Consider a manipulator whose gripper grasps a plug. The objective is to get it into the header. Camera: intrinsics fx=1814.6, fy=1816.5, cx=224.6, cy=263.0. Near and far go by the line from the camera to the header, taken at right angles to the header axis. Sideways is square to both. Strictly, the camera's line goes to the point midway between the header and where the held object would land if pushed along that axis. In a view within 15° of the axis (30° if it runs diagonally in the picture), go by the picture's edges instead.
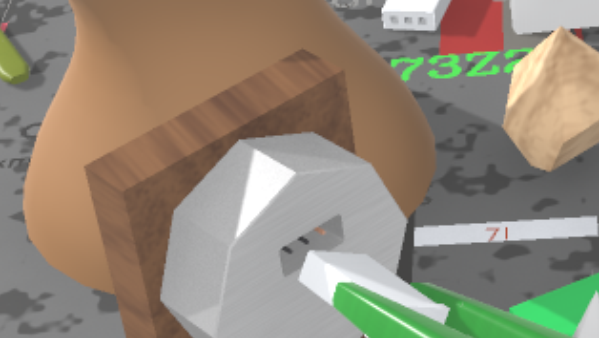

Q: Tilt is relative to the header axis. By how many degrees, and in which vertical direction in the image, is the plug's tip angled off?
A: 3° up
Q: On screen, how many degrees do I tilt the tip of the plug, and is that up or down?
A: 3°, down
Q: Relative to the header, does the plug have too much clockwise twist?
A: Yes.
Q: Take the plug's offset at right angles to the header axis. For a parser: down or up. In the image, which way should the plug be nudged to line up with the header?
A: up
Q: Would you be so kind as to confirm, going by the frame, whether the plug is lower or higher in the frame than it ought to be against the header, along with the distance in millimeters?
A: Lower, 1.6 mm
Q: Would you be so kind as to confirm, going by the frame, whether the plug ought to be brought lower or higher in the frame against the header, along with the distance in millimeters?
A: Higher, 1.6 mm
